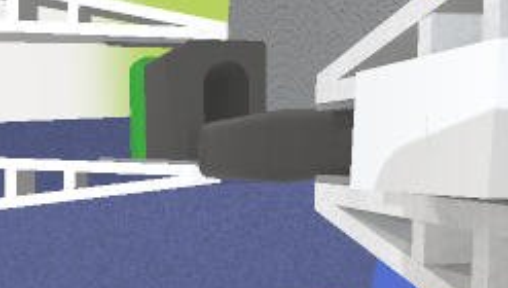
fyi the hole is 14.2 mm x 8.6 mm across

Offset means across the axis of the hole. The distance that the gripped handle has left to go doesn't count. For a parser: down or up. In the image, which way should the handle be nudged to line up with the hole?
up

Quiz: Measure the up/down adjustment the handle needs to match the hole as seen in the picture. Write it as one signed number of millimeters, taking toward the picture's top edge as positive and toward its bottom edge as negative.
+8 mm

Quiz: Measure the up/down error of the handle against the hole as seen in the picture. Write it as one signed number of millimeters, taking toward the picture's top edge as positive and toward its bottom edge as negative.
-8 mm

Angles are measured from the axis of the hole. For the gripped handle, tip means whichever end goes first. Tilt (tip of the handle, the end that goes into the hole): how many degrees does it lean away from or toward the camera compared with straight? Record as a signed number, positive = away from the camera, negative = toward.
2°

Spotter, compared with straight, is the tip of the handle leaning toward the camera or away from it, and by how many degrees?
Away from the camera, 2°

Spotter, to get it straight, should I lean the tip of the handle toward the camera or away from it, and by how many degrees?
Toward the camera, 2°

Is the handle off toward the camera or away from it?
toward

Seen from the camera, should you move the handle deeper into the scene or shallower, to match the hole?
Deeper

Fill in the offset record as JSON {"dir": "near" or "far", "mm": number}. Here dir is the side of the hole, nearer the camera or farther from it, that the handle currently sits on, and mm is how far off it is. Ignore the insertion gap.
{"dir": "near", "mm": 6}
